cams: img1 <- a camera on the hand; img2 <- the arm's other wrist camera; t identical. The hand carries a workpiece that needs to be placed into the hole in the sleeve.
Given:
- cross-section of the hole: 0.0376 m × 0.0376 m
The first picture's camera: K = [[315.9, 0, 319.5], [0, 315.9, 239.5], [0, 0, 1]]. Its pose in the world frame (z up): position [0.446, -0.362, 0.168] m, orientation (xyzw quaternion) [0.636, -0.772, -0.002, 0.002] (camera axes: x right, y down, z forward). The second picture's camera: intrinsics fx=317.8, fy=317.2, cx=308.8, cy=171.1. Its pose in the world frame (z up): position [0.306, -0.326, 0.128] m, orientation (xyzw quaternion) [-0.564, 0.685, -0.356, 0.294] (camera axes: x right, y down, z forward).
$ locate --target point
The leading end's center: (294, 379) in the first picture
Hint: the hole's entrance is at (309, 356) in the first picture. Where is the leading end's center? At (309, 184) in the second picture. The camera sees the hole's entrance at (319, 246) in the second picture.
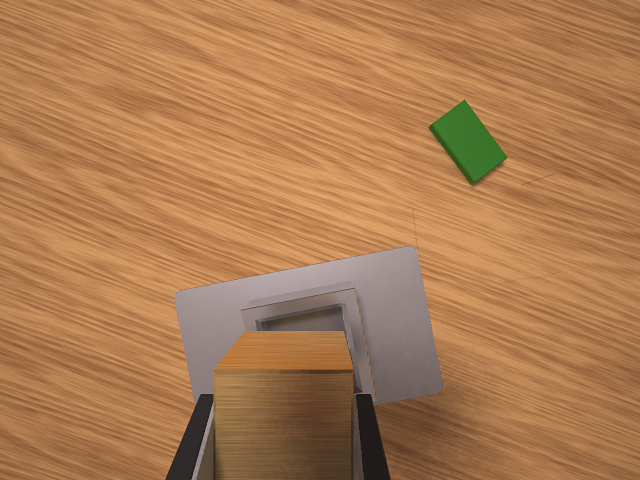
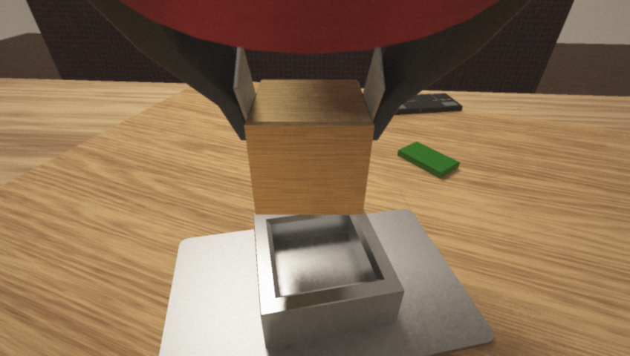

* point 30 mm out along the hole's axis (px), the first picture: (306, 387)
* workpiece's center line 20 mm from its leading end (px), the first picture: (288, 410)
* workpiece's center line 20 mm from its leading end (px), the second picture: (309, 137)
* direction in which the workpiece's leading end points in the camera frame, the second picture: [0.00, 0.82, 0.57]
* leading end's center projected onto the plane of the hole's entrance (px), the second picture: (309, 240)
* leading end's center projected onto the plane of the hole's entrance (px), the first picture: (299, 349)
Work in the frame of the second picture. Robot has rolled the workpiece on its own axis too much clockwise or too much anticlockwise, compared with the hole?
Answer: clockwise
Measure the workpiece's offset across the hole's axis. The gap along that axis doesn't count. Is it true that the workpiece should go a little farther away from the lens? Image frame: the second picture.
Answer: No
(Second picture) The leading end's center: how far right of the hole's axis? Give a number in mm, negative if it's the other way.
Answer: -4.3
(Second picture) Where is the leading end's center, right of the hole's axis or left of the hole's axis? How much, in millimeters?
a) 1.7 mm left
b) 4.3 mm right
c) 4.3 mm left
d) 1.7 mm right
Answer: c
